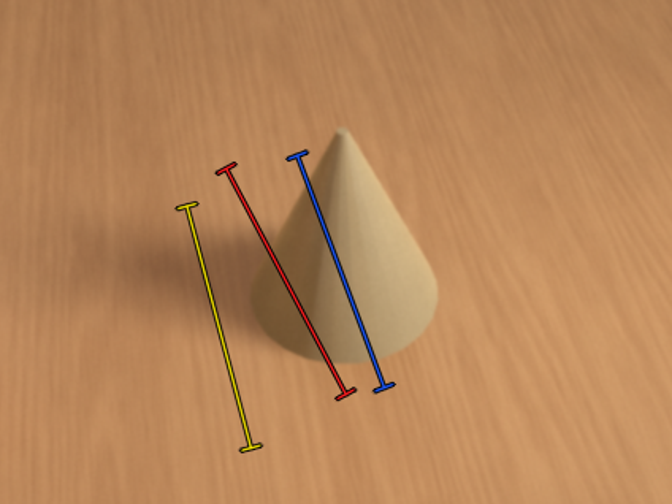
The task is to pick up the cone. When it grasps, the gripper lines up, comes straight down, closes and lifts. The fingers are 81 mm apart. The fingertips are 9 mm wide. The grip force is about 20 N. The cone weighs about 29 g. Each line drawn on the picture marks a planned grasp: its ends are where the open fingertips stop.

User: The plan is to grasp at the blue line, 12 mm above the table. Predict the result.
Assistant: It's held firmly, and lifts cleanly.
